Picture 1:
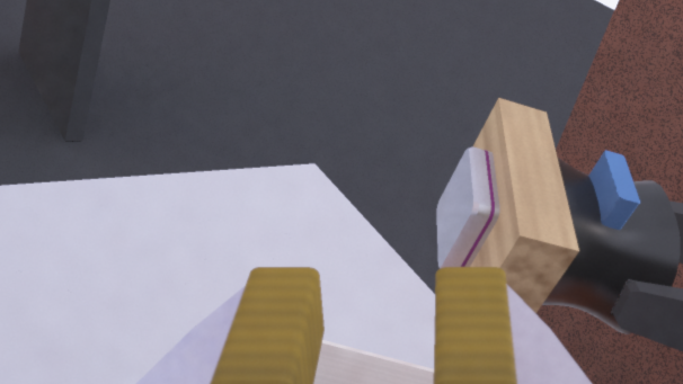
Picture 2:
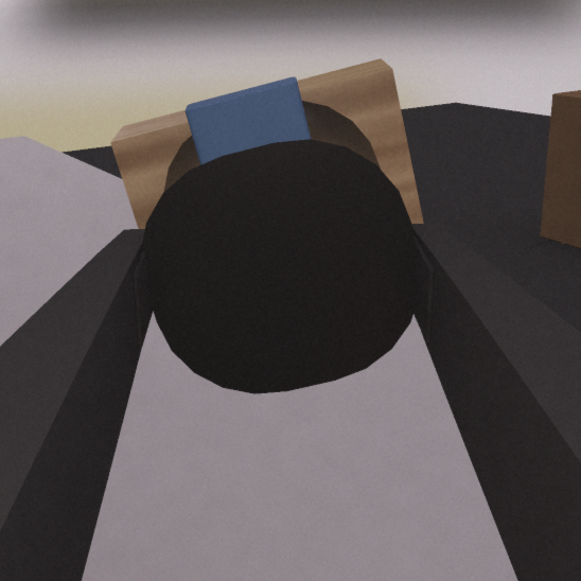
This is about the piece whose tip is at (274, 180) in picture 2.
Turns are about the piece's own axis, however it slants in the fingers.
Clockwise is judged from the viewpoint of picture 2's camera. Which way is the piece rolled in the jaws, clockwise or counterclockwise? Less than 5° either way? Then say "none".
Counterclockwise
